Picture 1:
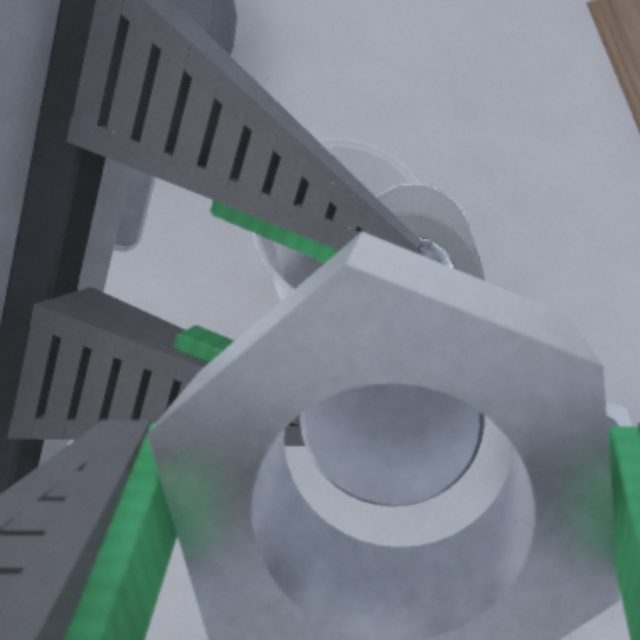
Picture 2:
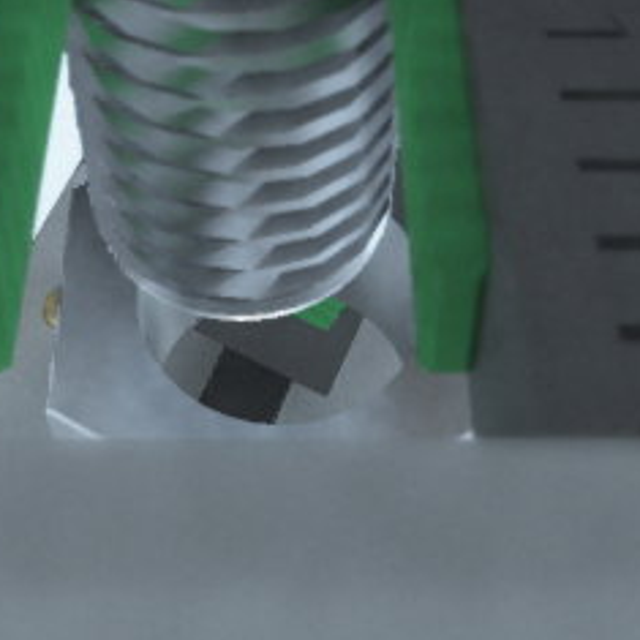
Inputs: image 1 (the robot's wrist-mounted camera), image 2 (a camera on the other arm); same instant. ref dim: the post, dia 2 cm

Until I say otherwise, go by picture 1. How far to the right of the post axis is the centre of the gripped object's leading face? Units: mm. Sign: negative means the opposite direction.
0.9
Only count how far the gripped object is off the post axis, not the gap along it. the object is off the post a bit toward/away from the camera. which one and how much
toward, 2.3 mm
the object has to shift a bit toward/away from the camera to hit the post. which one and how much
away, 2.3 mm
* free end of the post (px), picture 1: (392, 423)
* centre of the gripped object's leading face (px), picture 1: (399, 443)
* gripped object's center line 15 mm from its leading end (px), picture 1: (394, 510)
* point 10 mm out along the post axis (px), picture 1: (387, 457)
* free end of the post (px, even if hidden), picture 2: (243, 196)
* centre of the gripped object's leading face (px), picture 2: (281, 290)
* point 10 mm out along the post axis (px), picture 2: (246, 277)
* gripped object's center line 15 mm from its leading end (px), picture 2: (282, 389)
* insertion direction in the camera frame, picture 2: [0.00, -0.66, -0.75]
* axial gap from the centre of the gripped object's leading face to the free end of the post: 12.2 mm
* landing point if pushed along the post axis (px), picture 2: (280, 192)
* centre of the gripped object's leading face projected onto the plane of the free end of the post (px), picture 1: (402, 403)
